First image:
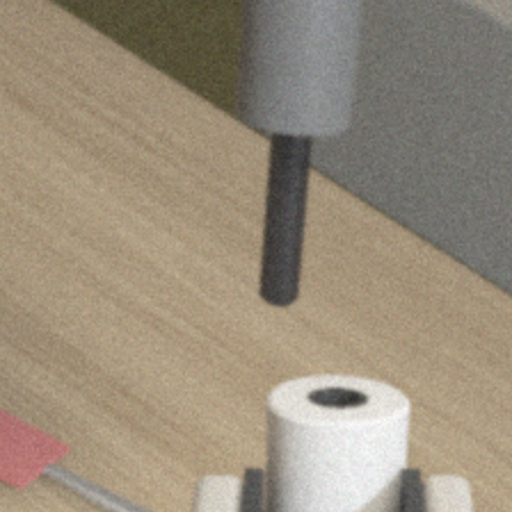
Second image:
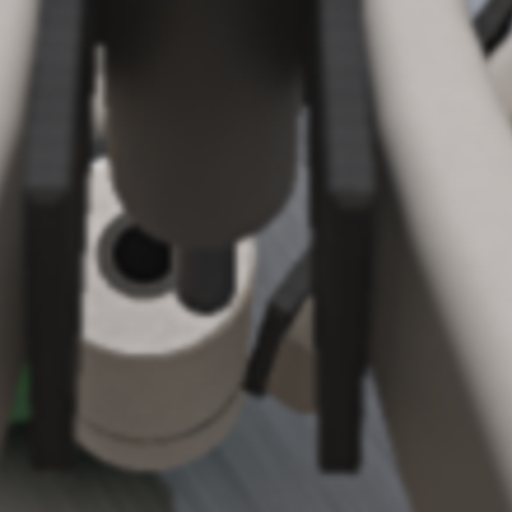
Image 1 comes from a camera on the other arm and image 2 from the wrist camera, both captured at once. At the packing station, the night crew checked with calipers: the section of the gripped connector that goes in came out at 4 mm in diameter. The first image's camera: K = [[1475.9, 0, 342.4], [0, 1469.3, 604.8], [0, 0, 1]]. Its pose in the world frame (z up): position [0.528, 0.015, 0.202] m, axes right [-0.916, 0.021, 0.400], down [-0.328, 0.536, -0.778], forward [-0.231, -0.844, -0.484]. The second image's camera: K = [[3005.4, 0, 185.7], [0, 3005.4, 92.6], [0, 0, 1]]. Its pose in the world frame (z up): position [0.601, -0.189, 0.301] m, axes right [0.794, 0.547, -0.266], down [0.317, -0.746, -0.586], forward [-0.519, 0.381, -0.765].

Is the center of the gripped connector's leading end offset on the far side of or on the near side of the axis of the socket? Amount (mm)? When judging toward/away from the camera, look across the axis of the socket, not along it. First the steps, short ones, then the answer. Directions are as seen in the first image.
The first image: tip at x=278, y=301, socket at x=338, y=398
The second image: tip at x=205, y=290, socket at x=144, y=253
Let g be the gap along the axis, d the offset away from the first image's camera, and s the offset to the right in the first image
s ≈ -6.3 mm
In the first image it looks 9.4 mm out along the axis: 0.94 g + 0.34 d + 0.01 s = 9.4
In the second image it looks -2.4 mm out along the axis: 0.32 g - 0.76 d + 0.56 s = -2.4
Solving: g = 9.2 mm, d = 2.4 mm
So: far side, 2.4 mm
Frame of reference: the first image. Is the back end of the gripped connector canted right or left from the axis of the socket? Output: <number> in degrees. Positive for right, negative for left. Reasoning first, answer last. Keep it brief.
Tip at x=278, y=301
20 mm back along its center line: x=294, y=97
If it were straight, that would be at x=281, y=93
The difference has a component of 13.5 px right
At about 10.73 px/mm, that's 13.5 / 10.73 = 1.3 mm
Its back end leans asin(1.3 / 20) = 4° that way, so its tip points left
So: +4
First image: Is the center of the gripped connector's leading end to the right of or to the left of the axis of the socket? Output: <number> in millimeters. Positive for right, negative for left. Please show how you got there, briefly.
Tip at x=278, y=301, socket at x=338, y=398
Gap along the axis ≈ 9.1 mm
Pushed straight in, it lands at x=276, y=388
Its miss has a component of 61.7 px left
Scale that way ≈ 9.78 px/mm
Offset = 61.7 / 9.78 = 6.3 mm
So: -6.3
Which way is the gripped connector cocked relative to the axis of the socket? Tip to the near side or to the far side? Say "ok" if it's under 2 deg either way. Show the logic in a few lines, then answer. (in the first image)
If it were straight, the gripped connector would be seen about 74° from end-on
It's seen about 69° from end-on
Its back end leans 74 - 69 = 5° to the near side, so its tip points to the far side
So: far side
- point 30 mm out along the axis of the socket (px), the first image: x=349, y=90
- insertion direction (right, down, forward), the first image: [-0.04, 0.88, 0.47]
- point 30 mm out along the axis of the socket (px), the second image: x=137, y=81
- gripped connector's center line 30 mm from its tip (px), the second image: x=202, y=62
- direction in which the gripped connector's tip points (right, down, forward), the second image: [0.01, 0.46, 0.89]
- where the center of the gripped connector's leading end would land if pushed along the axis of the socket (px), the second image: x=204, y=334
